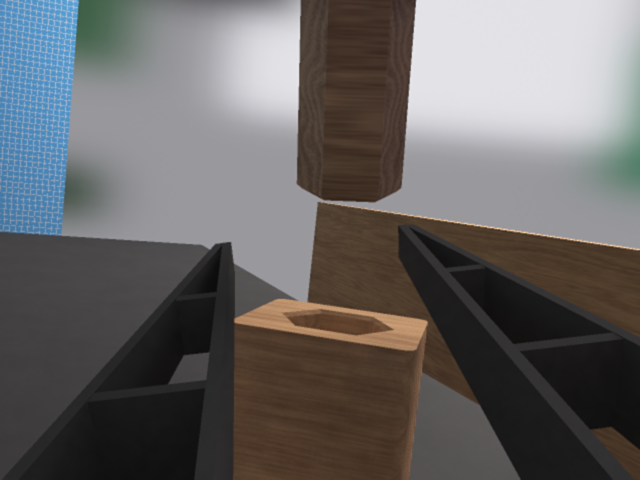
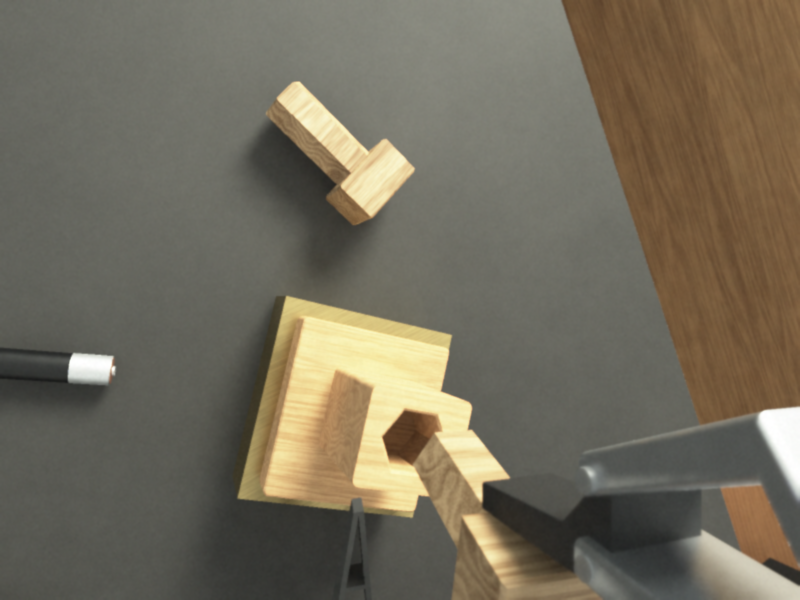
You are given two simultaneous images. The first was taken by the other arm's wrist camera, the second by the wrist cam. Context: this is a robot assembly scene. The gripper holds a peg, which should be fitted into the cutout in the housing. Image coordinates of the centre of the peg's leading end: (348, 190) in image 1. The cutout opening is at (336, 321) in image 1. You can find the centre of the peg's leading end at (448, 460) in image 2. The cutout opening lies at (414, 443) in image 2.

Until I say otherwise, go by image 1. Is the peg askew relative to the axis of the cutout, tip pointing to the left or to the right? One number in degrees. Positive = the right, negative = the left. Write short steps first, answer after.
Tip at (348, 190)
30 mm back along its center line: (355, 65)
If it were straight, that would be at (362, 67)
The difference has a component of 7.0 px to the left
At about 4.19 px/mm, that's 7.0 / 4.19 = 1.7 mm
Its tail end leans asin(1.7 / 30) = 3° that way, so its tip points to the right
Answer: 3
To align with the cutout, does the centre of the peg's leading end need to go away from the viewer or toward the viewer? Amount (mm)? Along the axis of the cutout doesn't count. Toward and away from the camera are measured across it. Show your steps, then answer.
Image 1: tip at (348, 190), cutout at (336, 321)
Image 2: tip at (448, 460), cutout at (414, 443)
Let g be the gap along the axis, d the offset away from image 1's camera, and s the offset to the right in image 1
s ≈ -0.6 mm
In image 1 it looks 32.4 mm out along the axis: 0.98 g + 0.2 d = 32.4
In image 2 it looks -1.3 mm across the axis (down is positive): -0.84 d - 0.54 s = -1.3
Solving: g = 32.7 mm, d = 1.9 mm
Answer: 1.9 mm toward
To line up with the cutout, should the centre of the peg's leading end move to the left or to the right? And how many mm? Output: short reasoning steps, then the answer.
Tip at (348, 190), cutout at (336, 321)
Gap along the axis ≈ 32.7 mm
Pushed straight in, it lands at (334, 319)
Its miss has a component of 2.3 px to the left
Scale that way ≈ 3.99 px/mm
Offset = 2.3 / 3.99 = 0.6 mm
Answer: 0.6 mm right
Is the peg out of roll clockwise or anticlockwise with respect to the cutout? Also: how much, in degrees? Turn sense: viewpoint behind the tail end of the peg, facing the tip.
13 deg anticlockwise
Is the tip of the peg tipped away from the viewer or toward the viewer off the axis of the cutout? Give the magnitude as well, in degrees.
15 deg away
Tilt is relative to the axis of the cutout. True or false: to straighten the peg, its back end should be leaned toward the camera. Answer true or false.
false
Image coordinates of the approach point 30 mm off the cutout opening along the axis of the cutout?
(349, 201)
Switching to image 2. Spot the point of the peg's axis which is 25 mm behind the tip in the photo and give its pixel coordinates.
(477, 504)
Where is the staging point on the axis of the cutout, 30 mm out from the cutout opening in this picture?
(446, 463)
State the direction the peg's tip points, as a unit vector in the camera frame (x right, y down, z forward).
[-0.28, -0.26, 0.92]
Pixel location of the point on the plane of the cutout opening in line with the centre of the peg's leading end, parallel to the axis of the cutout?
(413, 438)
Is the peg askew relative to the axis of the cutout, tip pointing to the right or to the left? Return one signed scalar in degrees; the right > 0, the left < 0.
4
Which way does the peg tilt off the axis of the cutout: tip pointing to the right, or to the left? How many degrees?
4 deg right
